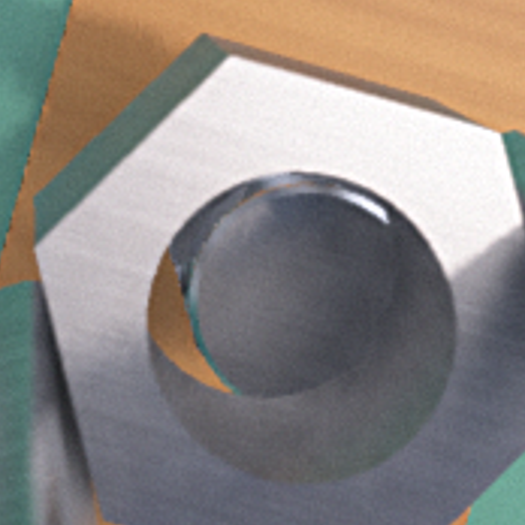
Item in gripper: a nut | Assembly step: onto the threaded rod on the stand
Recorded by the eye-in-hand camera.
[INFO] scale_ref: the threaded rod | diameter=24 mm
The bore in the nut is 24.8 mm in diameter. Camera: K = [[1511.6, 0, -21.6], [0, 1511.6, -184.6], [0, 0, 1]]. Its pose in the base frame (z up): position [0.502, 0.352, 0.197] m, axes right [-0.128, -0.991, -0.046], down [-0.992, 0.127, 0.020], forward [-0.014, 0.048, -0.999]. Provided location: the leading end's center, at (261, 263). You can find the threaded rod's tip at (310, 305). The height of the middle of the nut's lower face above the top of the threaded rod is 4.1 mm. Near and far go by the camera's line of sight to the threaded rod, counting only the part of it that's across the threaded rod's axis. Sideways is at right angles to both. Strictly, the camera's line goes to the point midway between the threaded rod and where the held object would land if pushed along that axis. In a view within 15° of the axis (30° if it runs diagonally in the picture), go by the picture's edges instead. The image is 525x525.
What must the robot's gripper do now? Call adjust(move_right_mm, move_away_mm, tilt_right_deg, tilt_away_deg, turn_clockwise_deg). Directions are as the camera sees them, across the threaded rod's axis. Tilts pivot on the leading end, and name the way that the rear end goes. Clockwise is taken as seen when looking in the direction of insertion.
adjust(2.4, 7.0, -2, 3, 0)
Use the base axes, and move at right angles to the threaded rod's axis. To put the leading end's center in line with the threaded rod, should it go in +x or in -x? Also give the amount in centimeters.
-x, 0.59 cm
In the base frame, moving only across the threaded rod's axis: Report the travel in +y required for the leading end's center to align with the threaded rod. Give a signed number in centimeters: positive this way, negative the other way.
-0.45
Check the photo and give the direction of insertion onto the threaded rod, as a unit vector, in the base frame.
[0.00, 0.00, -1.00]
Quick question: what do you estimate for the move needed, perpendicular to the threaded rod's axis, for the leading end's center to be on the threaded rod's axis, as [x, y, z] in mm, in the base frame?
[-5.9, -4.5, 0.0]
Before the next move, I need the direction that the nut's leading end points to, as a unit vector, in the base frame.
[-0.06, 0.02, -1.00]
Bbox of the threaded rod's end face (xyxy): [197, 193, 423, 416]
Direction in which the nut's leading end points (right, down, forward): [0.03, 0.05, 1.00]
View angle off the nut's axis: 16°
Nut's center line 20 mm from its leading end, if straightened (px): (296, 341)
